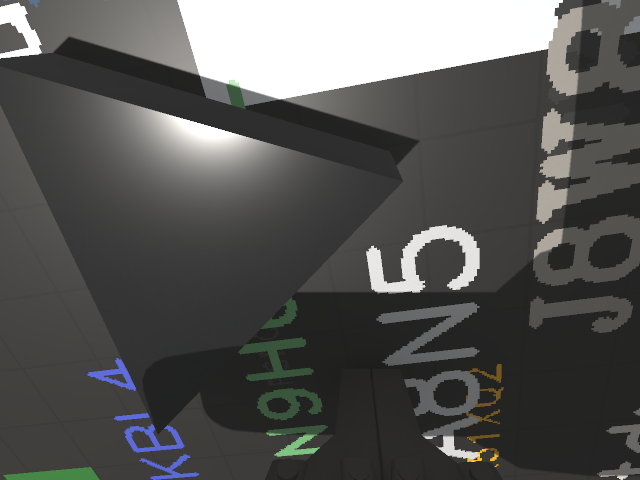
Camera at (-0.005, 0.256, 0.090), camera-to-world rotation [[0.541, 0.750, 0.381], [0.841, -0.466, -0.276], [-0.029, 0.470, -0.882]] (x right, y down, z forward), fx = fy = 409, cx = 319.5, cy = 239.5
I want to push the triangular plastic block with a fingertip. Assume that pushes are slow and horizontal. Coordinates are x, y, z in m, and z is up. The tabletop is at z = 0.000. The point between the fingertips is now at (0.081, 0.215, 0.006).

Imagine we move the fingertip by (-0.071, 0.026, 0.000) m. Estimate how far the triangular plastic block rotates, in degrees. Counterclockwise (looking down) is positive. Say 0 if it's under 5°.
37
